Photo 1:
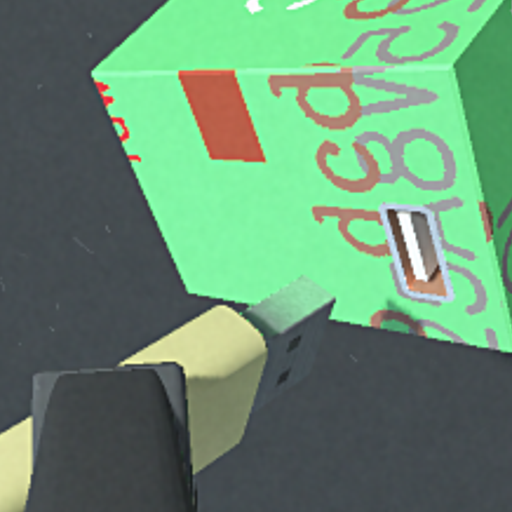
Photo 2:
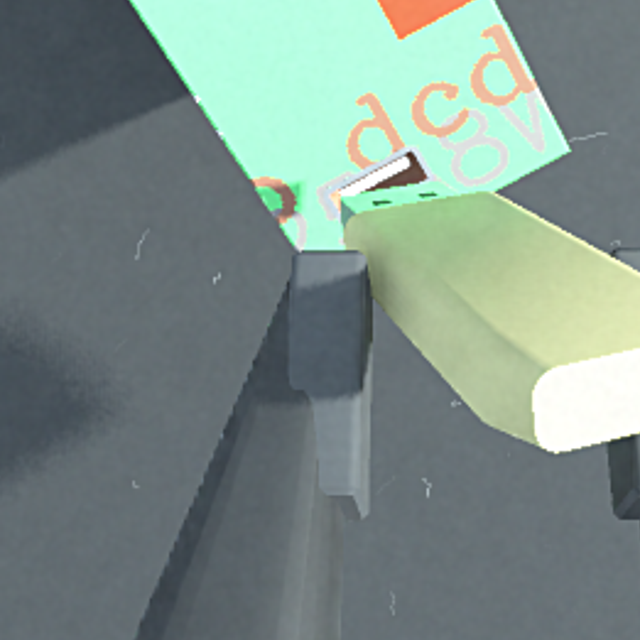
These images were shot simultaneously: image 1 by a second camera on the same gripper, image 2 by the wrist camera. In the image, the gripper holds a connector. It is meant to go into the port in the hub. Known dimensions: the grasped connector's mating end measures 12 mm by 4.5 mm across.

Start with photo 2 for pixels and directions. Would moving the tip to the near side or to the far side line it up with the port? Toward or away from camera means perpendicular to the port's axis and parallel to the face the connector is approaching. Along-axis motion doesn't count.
far side
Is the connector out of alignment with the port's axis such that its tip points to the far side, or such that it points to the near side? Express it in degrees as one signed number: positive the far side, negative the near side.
11.1
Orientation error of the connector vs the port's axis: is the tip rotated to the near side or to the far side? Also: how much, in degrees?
11.1° to the far side
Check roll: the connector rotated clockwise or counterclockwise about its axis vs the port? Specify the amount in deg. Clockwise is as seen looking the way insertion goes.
25.3° clockwise
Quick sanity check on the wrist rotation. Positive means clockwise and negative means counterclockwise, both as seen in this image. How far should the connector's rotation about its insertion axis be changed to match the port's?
-25.3°
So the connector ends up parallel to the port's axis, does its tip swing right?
yes
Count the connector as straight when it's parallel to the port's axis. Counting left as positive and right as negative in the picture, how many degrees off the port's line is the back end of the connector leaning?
-12.7°
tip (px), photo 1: (307, 324)
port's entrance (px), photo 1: (417, 253)
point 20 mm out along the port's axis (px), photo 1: (331, 375)
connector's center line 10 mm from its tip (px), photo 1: (244, 366)
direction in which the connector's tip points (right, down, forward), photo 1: [0.78, -0.40, 0.49]
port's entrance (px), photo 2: (378, 186)
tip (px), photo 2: (391, 207)
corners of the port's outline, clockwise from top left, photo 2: (328, 194), (412, 149), (428, 178), (346, 222)
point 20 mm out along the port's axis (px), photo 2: (398, 265)
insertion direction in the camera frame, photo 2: [-0.14, -0.36, 0.92]
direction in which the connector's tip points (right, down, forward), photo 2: [-0.31, -0.12, 0.94]
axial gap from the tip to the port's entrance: 16 mm
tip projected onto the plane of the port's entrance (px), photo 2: (376, 150)
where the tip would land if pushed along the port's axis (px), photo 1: (375, 234)
